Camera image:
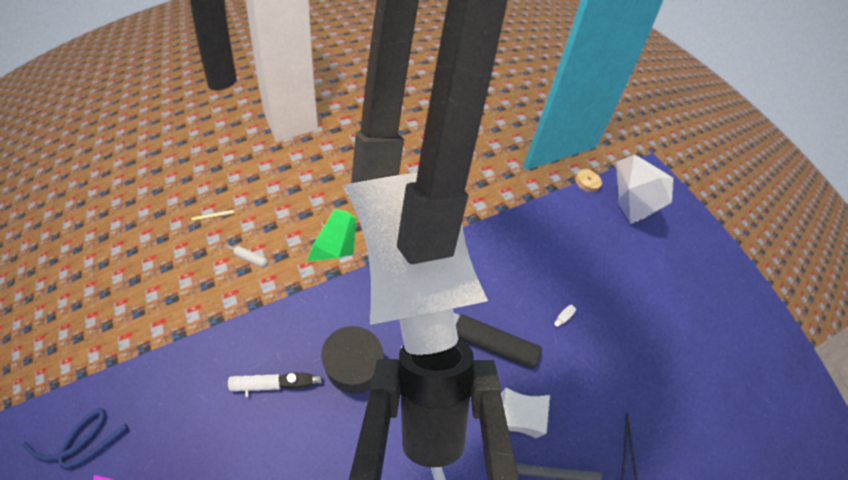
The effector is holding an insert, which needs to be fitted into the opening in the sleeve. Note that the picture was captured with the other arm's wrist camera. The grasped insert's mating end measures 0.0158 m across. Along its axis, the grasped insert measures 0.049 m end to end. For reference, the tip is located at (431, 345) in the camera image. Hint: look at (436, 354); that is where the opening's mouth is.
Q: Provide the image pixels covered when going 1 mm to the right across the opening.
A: 2.9
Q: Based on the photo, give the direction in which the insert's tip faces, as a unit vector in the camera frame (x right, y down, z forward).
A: [0.18, 0.98, 0.03]
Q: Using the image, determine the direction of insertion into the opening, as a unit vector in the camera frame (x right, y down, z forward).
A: [-0.01, 0.94, 0.34]
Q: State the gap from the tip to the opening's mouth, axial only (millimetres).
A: 13.6 mm
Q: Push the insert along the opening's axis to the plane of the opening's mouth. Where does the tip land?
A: (431, 380)
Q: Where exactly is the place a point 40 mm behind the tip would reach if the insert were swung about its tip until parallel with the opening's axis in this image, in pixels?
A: (434, 213)
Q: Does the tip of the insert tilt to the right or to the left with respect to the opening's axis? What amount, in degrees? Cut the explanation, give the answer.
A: right, 11°
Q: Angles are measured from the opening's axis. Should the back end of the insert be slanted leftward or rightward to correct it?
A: It should be slanted rightward.
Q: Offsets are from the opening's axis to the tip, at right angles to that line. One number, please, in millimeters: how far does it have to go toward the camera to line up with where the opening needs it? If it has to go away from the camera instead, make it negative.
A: -14.5 mm
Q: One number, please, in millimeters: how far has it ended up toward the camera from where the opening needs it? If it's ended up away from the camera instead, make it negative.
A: +14.5 mm
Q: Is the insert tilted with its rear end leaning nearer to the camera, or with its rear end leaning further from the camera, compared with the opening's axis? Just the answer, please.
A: further
